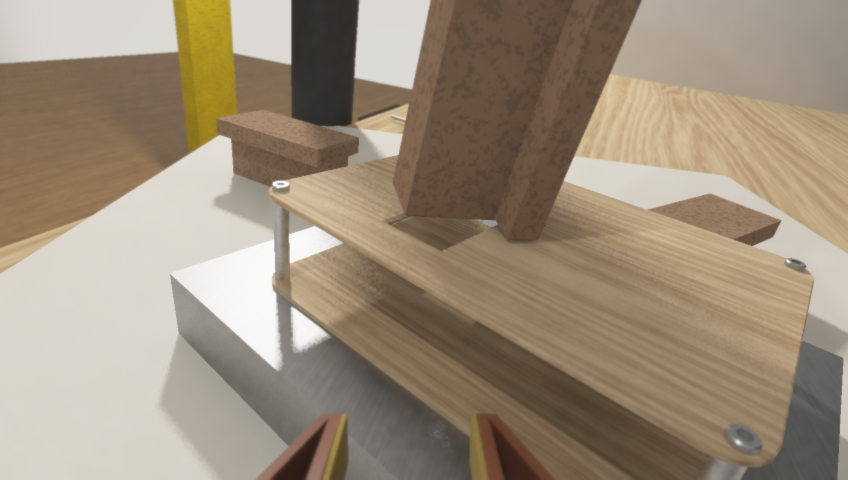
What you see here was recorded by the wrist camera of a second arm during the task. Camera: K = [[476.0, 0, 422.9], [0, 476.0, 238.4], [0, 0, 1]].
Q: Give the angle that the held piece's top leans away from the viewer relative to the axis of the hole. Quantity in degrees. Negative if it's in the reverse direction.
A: -6

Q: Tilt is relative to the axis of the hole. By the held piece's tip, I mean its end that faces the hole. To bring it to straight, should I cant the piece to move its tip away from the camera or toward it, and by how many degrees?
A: Tip toward the camera, 6°

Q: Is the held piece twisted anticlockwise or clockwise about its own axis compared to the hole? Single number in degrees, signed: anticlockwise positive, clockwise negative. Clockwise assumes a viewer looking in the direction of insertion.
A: -33

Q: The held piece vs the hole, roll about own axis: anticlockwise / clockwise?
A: clockwise

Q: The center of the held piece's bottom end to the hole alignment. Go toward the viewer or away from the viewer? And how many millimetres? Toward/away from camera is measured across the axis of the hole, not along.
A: 0.3 mm toward

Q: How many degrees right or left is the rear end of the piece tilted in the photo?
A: 6° right.

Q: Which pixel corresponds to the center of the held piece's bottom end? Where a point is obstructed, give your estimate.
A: (456, 205)

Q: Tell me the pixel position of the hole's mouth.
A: (456, 216)

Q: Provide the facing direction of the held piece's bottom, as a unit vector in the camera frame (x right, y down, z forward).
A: [-0.22, 0.81, 0.55]

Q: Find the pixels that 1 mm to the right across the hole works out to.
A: 3.3

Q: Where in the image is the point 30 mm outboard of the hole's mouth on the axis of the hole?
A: (472, 118)

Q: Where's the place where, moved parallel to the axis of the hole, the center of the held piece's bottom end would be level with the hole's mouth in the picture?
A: (455, 215)

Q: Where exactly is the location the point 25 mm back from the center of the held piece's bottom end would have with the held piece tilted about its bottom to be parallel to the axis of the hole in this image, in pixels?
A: (470, 123)
